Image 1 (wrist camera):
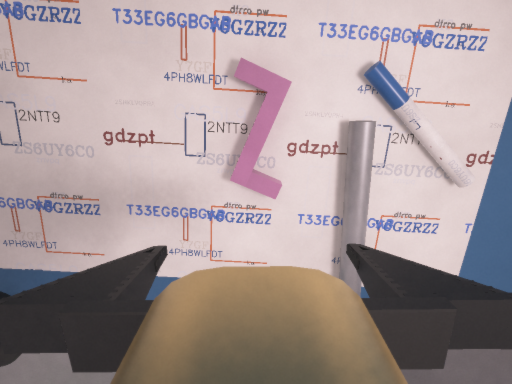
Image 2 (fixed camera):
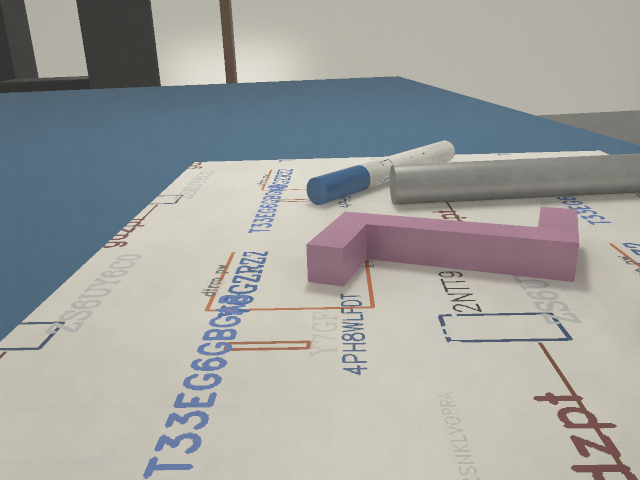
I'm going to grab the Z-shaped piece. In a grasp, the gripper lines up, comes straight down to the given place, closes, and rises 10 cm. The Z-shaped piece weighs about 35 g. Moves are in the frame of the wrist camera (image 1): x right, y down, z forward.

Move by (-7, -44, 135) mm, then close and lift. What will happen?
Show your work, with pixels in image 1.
Open fingertips: (204, 172) and (292, 171)
Their height above the table: 10 mm
Way in: clear.
The fingers overlap it by 6 mm from their tips.
Width at the pads: 27 mm
Once gripped, the pads press on it about 20° from head-on.
Weight: about 35 g
Center of mass: (259, 132), 38 mm horizontally from the middle of where it's gripped
The pads can hold that.
Answer: It's held firmly, and lifts cleanly.
